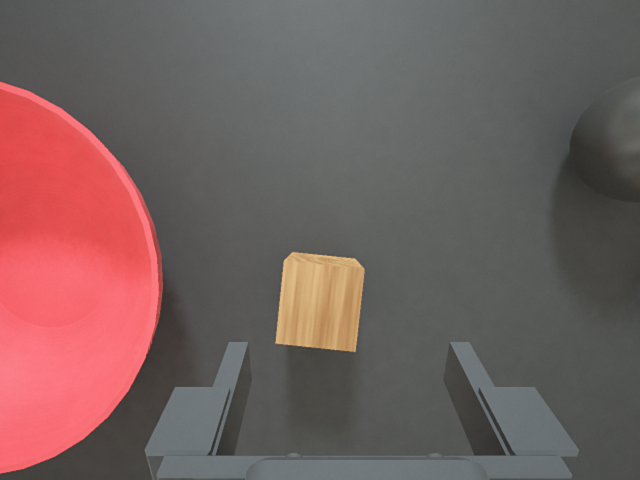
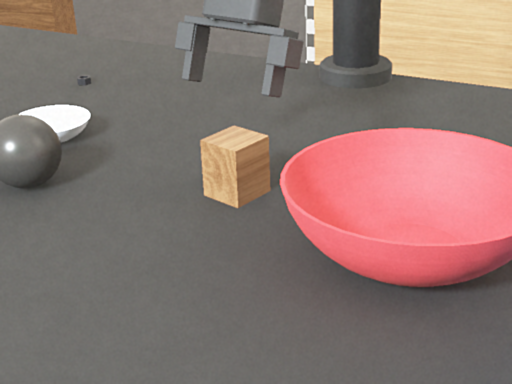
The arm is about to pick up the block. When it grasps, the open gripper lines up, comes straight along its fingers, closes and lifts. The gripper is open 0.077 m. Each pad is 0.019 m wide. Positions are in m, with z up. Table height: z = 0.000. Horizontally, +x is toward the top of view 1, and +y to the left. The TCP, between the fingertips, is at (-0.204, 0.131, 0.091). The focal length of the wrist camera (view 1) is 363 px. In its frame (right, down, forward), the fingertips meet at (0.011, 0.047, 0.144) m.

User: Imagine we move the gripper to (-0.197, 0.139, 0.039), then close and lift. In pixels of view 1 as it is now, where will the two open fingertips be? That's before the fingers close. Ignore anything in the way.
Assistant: (254, 311) and (397, 311)

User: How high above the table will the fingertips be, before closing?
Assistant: 0.039 m

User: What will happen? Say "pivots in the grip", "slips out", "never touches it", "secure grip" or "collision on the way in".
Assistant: secure grip

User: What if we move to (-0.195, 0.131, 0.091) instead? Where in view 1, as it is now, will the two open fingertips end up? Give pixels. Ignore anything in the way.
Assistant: (250, 338) and (445, 337)

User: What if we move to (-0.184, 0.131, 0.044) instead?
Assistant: (267, 289) and (415, 288)
